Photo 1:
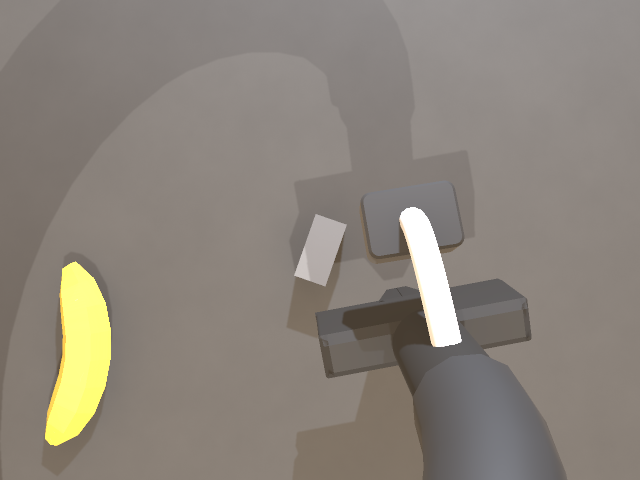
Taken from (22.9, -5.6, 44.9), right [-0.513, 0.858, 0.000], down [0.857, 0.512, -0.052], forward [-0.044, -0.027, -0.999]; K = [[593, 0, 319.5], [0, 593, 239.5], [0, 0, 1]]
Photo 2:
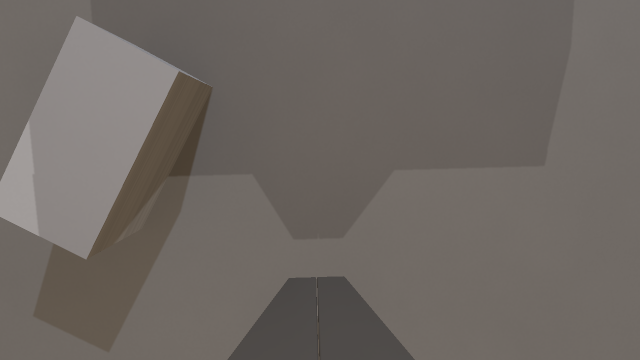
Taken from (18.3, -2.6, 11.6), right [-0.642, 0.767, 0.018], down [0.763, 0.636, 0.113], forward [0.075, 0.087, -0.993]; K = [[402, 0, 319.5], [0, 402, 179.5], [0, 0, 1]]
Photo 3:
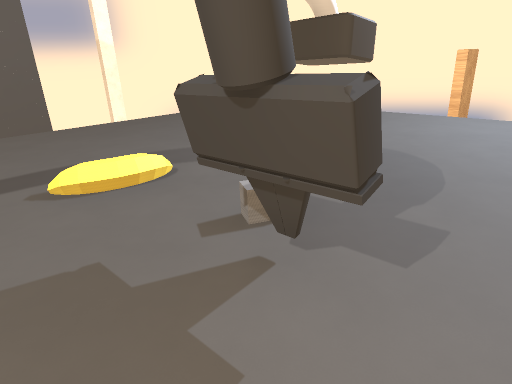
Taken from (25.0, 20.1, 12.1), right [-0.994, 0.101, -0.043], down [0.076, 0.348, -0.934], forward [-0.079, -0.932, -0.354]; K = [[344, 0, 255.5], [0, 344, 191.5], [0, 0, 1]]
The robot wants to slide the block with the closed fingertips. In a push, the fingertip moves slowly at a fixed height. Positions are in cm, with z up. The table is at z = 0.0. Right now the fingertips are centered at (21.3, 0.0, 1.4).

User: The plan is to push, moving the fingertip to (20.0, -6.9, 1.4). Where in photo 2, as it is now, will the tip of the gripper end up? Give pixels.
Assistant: (136, 78)

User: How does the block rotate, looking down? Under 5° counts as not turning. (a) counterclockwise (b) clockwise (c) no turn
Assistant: a
